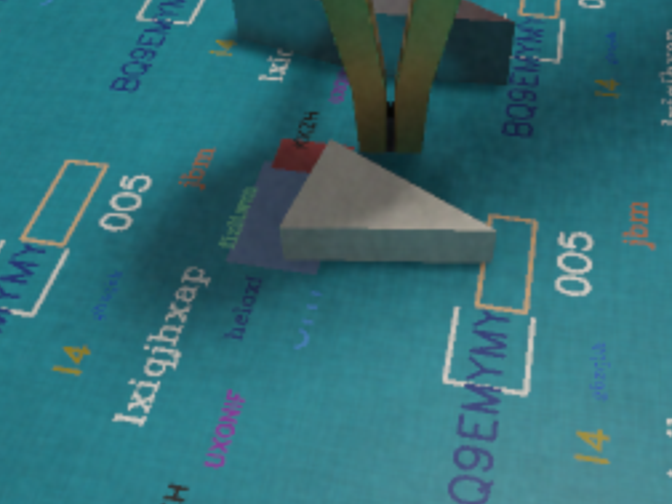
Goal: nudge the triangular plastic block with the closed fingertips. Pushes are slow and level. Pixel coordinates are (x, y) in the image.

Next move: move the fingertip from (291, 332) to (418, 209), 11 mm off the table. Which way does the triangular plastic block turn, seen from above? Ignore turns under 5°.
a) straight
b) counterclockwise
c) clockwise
b
